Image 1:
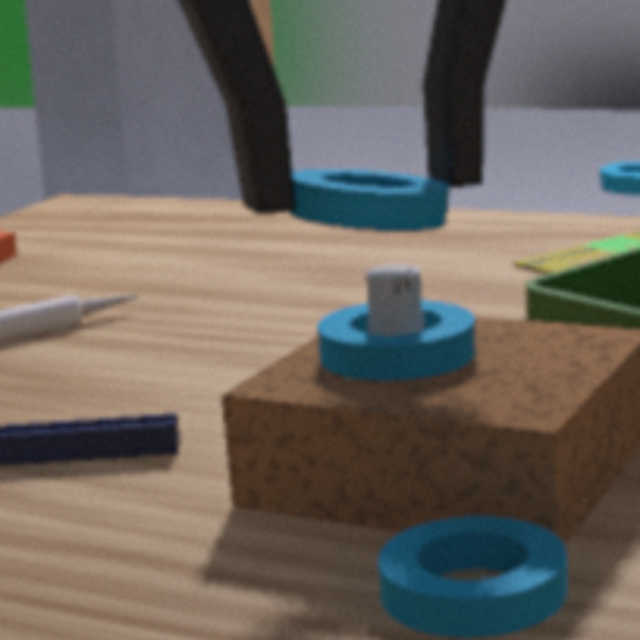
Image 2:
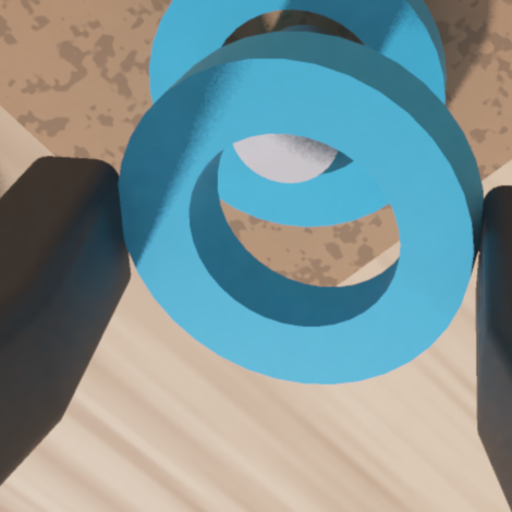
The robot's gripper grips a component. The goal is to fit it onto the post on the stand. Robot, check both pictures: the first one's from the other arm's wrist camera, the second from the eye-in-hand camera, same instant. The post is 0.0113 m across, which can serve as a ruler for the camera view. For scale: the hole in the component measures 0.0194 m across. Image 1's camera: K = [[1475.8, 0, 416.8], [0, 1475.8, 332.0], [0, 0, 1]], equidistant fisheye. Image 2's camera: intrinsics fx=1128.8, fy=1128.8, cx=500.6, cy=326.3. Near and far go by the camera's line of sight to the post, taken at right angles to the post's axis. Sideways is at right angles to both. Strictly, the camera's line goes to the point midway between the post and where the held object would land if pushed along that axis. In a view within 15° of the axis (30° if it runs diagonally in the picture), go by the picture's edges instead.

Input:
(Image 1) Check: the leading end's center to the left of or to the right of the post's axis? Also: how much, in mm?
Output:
5 mm left

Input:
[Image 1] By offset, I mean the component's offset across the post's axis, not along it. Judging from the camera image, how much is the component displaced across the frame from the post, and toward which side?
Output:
5 mm toward the left

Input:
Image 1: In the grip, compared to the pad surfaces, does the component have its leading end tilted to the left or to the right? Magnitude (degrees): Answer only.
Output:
9° left

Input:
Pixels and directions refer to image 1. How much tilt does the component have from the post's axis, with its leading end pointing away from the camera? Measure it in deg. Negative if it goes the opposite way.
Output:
-3

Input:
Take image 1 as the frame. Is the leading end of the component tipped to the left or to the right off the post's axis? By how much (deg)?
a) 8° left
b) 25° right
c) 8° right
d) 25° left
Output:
a

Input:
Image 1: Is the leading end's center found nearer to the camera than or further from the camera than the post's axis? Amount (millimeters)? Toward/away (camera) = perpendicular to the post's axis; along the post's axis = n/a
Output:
0 mm
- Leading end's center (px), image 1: [366, 217]
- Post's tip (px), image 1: [393, 271]
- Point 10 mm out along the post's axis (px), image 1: [390, 224]
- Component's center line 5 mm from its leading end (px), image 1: [368, 193]
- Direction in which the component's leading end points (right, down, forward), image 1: [-0.08, 0.97, 0.23]
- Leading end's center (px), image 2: [316, 198]
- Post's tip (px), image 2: [285, 133]
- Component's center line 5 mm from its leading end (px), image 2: [302, 222]
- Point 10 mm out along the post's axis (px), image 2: [270, 173]
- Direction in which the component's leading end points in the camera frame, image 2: [0.12, -0.53, 0.84]
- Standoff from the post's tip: 12 mm
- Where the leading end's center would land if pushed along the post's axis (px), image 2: [329, 149]
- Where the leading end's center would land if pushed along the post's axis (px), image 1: [369, 273]

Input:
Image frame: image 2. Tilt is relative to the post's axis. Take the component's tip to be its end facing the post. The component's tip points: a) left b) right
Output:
b
